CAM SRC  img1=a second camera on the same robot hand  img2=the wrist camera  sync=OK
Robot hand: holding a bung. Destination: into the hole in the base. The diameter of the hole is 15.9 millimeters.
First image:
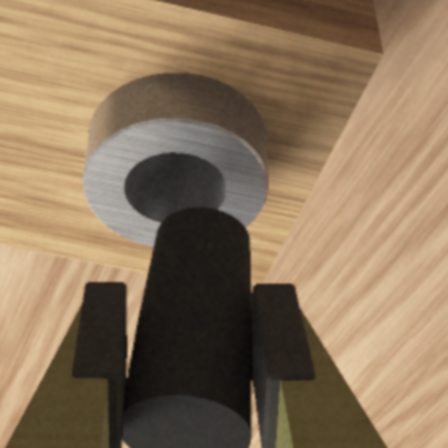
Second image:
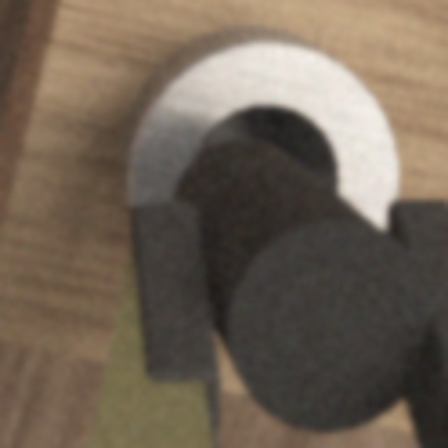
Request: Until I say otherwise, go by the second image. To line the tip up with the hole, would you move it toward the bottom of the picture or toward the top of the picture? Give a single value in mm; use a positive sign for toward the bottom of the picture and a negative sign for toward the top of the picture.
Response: -0.2
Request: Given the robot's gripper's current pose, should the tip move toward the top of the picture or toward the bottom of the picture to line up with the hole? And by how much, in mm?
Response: up, 0.2 mm
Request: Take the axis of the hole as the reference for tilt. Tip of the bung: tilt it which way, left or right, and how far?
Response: 4° to the right
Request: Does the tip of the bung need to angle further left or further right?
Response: Further right
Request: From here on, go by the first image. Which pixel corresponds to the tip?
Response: (203, 240)
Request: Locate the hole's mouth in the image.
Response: (175, 189)
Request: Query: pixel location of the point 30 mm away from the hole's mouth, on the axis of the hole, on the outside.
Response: (170, 350)
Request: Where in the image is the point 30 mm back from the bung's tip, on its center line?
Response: (186, 415)
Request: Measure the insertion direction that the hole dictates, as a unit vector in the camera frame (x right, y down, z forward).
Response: [0.04, -0.71, 0.70]
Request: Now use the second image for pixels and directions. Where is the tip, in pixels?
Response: (240, 208)
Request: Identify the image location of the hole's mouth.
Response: (265, 179)
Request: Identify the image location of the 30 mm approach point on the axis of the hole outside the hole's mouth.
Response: (324, 265)
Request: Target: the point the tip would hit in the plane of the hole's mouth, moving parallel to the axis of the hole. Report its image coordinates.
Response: (224, 182)
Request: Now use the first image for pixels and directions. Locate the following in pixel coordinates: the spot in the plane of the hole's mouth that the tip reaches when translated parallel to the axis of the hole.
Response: (203, 189)
